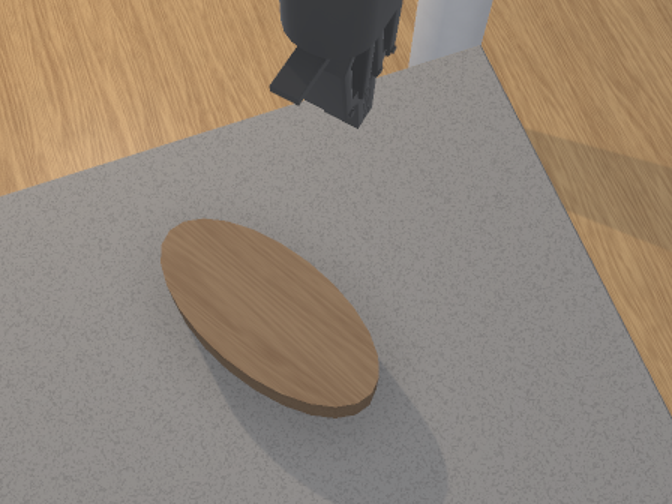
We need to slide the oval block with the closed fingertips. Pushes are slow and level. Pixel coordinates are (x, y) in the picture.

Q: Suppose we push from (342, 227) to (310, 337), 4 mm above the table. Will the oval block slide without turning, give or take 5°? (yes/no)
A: no
